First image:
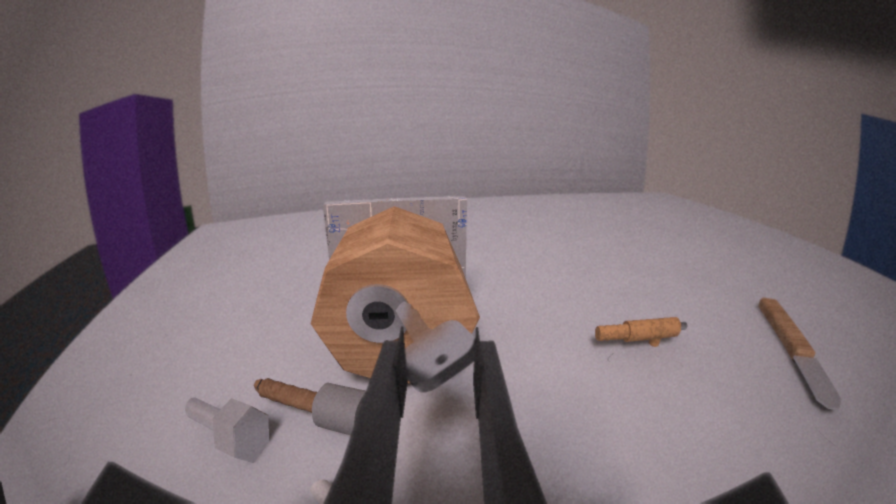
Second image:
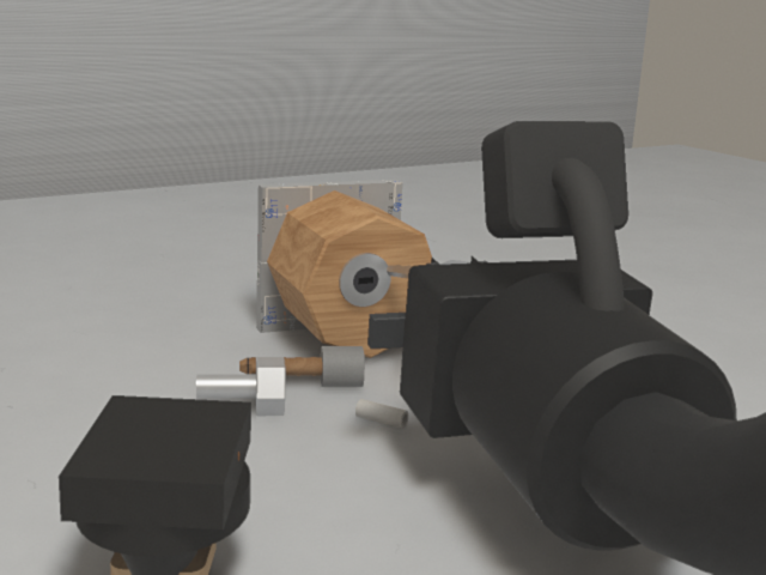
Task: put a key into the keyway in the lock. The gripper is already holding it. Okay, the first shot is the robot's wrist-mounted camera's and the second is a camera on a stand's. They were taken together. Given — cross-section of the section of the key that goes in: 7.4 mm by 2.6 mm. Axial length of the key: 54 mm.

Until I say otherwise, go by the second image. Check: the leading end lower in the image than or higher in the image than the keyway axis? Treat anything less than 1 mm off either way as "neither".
higher
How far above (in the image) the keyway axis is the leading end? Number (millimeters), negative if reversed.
+6
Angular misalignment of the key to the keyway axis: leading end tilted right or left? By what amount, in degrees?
left, 13.7°
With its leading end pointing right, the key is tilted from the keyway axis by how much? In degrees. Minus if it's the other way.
-13.7
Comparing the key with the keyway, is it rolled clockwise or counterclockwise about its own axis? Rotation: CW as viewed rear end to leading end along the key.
counterclockwise
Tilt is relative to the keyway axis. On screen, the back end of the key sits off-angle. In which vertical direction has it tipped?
Up
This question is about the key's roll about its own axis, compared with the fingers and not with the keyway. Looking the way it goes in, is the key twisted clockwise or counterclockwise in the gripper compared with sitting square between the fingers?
It's twisted counterclockwise in the gripper.
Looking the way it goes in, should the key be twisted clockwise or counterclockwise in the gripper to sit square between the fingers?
It should be twisted clockwise in the gripper.
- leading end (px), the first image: [403, 305]
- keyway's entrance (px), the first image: [378, 315]
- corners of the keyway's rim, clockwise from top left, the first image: [368, 312], [387, 312], [388, 318], [369, 319]
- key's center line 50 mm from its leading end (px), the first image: [445, 364]
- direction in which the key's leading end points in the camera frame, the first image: [-0.33, -0.16, 0.93]
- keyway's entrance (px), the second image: [365, 280]
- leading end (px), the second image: [389, 268]
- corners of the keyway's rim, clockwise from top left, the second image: [358, 277], [373, 276], [373, 283], [358, 284]
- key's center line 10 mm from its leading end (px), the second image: [401, 270]
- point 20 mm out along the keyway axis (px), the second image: [382, 292]
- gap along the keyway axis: 3 mm
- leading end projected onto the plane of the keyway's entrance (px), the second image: [386, 266]
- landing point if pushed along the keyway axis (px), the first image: [403, 301]
